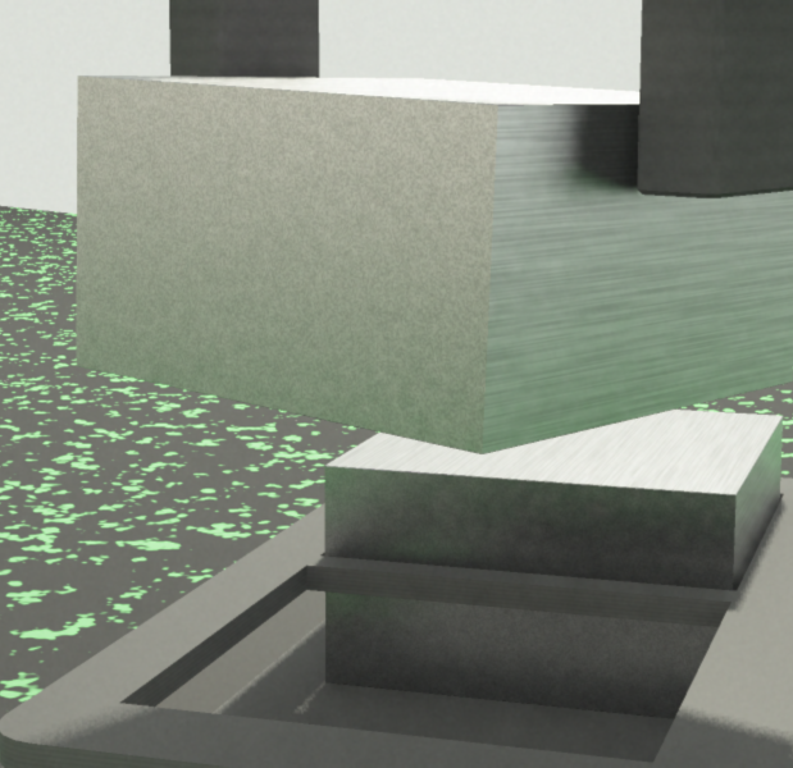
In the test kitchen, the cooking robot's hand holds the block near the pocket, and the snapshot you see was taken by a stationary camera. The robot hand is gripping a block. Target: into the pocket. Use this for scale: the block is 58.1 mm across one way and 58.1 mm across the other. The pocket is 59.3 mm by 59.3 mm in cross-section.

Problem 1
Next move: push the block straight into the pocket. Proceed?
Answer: Not yet. Twist the block 23 degrees anticlockwise, as seen from its top. Move the block 1.5 mm to the right and 6.3 mm further from the camera. Then guide it straight in.
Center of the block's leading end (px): (440, 374)
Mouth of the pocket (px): (452, 648)
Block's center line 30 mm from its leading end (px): (451, 109)
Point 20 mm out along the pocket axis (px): (453, 486)
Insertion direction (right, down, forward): [-0.01, 0.98, 0.17]
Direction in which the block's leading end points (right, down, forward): [-0.04, 0.98, 0.18]
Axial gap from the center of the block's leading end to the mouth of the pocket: 34.6 mm
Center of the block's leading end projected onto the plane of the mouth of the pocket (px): (439, 664)
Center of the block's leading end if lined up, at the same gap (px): (454, 365)
